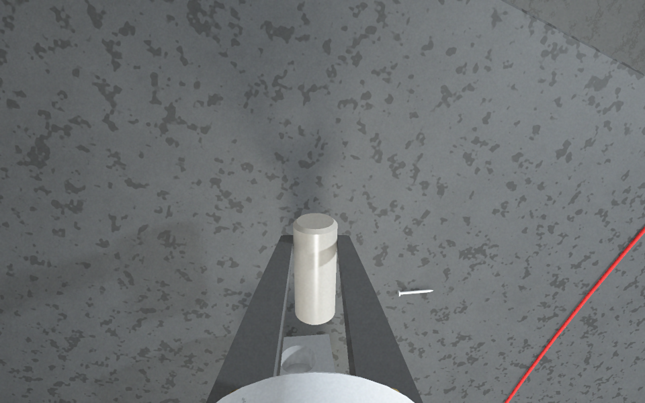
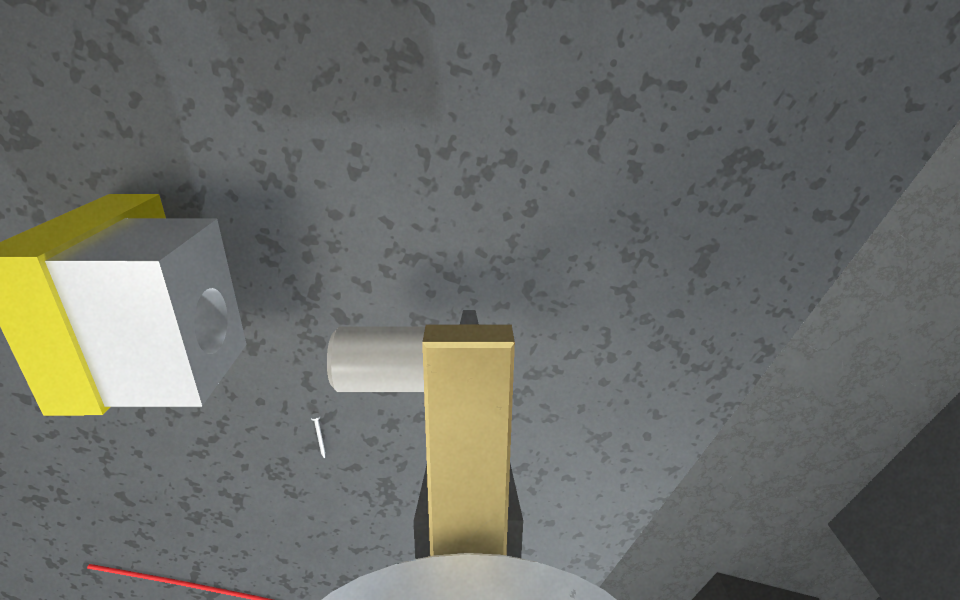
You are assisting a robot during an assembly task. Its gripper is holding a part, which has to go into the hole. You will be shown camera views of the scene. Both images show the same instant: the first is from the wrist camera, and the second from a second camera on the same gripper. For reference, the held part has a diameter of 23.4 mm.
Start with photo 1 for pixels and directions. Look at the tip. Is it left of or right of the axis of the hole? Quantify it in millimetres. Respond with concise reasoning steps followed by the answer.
Tip at [315, 313], hole at [298, 359]
Gap along the axis ≈ 44.9 mm
Pushed straight in, it lands at [314, 369]
Its miss has a component of 16.7 px right
Scale that way ≈ 1.54 px/mm
Offset = 16.7 / 1.54 = 10.8 mm
=> right, 10.8 mm

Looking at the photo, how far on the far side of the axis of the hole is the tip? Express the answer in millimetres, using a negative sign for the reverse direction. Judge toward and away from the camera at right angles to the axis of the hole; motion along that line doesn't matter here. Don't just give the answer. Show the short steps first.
Photo 1: tip at [315, 313], hole at [298, 359]
Photo 2: tip at [334, 358], hole at [212, 321]
Let g be the gap along the axis, d the offset away from photo 1's camera, and s the offset to the right in photo 1
s ≈ 10.8 mm
In photo 1 it looks 24.2 mm out along the axis: 0.68 g + 0.73 d - 0.02 s = 24.2
In photo 2 it looks 39.0 mm out along the axis: 0.9 g + 0.4 d + 0.2 s = 39.0
Solving: g = 44.5 mm, d = -8.0 mm
=> -8.0
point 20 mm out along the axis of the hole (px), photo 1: [297, 335]
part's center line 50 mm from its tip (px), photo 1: [315, 238]
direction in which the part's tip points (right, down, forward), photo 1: [-0.01, 0.92, 0.38]
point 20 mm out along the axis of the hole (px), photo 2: [267, 321]
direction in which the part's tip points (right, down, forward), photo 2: [-1.00, 0.00, -0.02]
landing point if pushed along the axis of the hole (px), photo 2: [207, 358]
